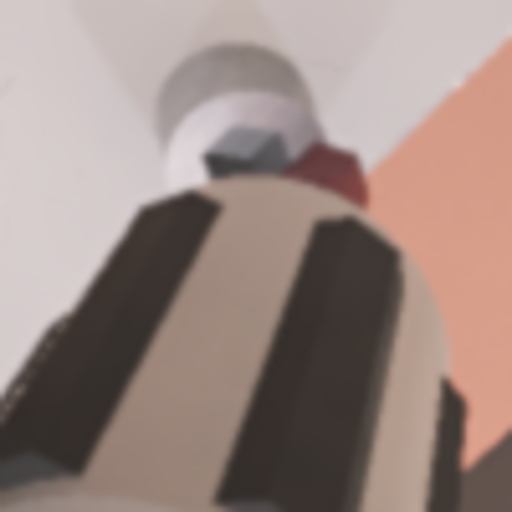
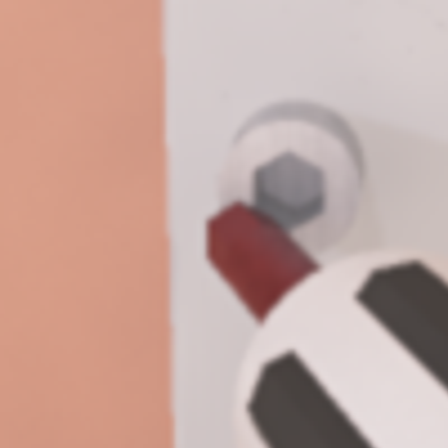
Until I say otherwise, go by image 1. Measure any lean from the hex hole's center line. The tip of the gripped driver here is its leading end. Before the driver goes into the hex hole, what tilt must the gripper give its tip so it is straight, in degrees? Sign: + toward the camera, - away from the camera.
+17°

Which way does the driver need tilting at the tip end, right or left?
Left

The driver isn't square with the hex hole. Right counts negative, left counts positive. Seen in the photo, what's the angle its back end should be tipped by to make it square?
-10°

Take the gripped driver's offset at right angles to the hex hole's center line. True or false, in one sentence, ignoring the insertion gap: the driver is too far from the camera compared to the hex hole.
True, it is too far from the camera.

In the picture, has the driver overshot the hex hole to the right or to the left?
It has overshot to the right.

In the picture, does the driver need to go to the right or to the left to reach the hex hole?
It needs to go to the left.

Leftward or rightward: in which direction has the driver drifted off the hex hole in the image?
Rightward
